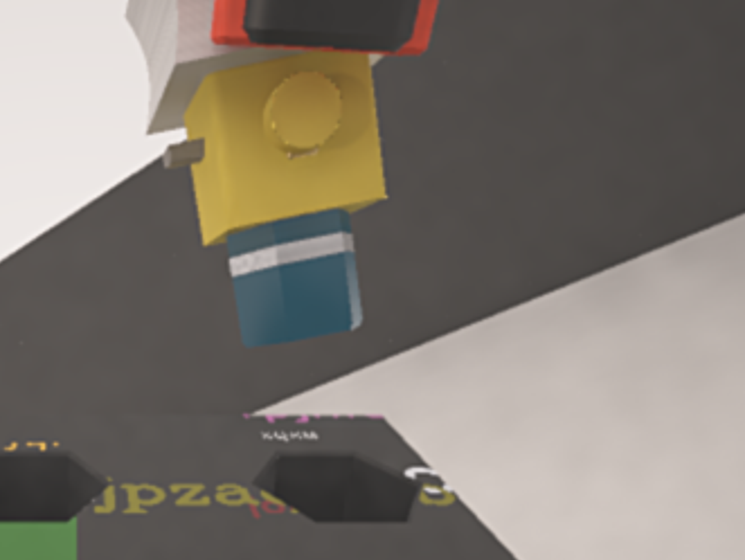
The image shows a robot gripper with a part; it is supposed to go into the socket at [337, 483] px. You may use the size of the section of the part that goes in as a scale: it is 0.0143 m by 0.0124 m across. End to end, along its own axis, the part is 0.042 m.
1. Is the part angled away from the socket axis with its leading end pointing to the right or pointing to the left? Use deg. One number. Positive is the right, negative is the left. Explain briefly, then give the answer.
Leading end at (303, 336)
30 mm back along its center line: (265, 64)
If it were straight, that would be at (346, 40)
The difference has a component of 82.6 px to the left
At about 9.91 px/mm, that's 82.6 / 9.91 = 8.3 mm
Its back end leans asin(8.3 / 30) = 16° that way, so its leading end points to the right
Final answer: +16

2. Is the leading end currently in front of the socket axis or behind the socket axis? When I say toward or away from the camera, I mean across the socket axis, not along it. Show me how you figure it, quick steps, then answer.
Leading end at (303, 336), socket at (337, 483)
Gap along the axis ≈ 9.7 mm
Pushed straight in, it lands at (291, 412)
Its miss has a component of 63.5 px away from the viewer
Scale that way ≈ 3.62 px/mm
Offset = 63.5 / 3.62 = 17.5 mm
Final answer: Behind

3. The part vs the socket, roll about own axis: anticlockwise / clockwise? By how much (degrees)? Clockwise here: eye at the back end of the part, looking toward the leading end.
Anticlockwise, 3 deg

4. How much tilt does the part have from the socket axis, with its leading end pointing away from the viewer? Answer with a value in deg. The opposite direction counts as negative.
-12

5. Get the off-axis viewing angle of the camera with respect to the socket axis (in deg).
63 deg
